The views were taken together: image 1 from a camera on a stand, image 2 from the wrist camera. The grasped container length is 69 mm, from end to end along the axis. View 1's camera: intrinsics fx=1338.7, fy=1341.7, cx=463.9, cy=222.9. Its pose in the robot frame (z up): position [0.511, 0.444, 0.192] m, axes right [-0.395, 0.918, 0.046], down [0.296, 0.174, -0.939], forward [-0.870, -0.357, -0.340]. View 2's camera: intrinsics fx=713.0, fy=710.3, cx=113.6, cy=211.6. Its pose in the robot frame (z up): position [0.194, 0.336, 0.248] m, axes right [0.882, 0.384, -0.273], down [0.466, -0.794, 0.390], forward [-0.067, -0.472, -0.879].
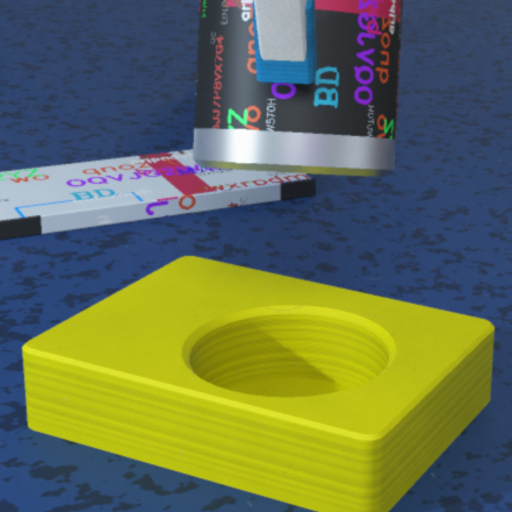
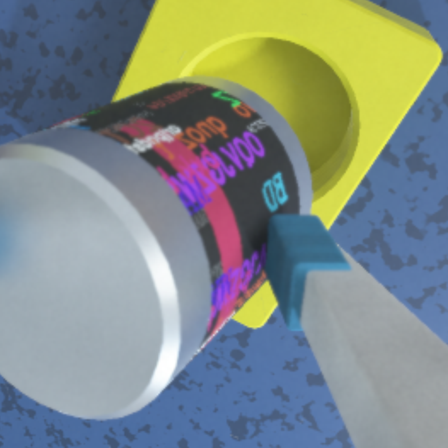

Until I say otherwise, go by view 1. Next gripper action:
Swing the grasped container's tail end 3 degrees to the left and 17 degrees nearer to the camera, pivoting on its leading end. Move the grasped container 0.0010 m to the left and 0.0079 m nearer to the camera. Then push it straight in.
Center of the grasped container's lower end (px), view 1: (294, 171)
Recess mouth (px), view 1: (290, 347)
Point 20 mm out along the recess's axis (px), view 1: (290, 283)
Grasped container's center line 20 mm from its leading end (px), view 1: (297, 99)
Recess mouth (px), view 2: (258, 128)
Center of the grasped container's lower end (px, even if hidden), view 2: (209, 181)
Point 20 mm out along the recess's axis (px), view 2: (252, 148)
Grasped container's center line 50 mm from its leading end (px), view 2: (100, 253)
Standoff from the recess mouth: 0.0503 m
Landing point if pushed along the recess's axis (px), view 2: (233, 126)
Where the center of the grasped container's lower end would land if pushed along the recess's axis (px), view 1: (293, 336)

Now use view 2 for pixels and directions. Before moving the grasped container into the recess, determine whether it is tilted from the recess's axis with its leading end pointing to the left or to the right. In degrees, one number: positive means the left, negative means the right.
-17
